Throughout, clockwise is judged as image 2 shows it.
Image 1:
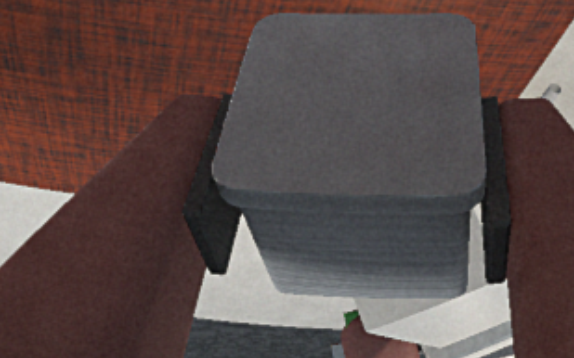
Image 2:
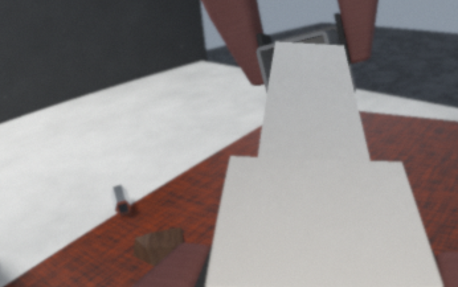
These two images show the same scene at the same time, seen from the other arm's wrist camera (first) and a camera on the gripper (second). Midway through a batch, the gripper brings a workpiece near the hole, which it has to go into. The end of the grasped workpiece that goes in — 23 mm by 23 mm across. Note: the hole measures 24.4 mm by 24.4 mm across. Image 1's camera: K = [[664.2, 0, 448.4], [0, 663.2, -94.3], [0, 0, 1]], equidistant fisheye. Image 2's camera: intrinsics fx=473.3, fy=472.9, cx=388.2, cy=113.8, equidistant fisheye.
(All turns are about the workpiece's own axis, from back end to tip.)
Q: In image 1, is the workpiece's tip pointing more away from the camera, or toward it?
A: Toward
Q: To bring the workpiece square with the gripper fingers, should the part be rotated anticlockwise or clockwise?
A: Anticlockwise
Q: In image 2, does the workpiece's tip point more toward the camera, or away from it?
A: Away
